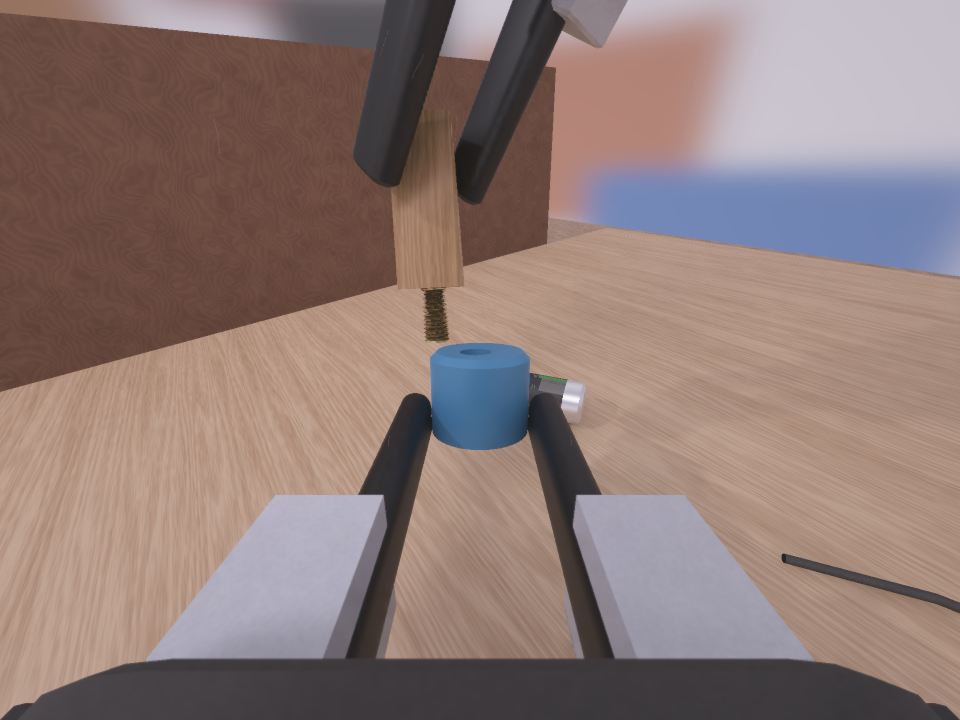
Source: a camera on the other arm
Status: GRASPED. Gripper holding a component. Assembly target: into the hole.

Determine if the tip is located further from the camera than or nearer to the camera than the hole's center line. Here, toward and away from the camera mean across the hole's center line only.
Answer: further
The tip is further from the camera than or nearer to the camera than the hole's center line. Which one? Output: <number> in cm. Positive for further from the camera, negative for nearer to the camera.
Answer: 1.63
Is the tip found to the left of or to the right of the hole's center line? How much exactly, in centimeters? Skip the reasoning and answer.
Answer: left, 1.40 cm
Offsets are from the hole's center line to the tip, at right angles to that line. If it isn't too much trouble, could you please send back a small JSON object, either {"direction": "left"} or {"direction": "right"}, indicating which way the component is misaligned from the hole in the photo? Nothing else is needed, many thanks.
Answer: {"direction": "left"}
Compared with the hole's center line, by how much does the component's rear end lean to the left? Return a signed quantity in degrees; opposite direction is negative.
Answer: 3
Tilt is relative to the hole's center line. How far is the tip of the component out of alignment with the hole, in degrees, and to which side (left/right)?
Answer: 3 degrees, right
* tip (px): (437, 341)
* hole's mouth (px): (475, 351)
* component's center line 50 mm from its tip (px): (427, 204)
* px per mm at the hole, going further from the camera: 0.6
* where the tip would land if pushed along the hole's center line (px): (437, 344)
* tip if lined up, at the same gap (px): (475, 348)
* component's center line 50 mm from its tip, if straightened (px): (433, 203)
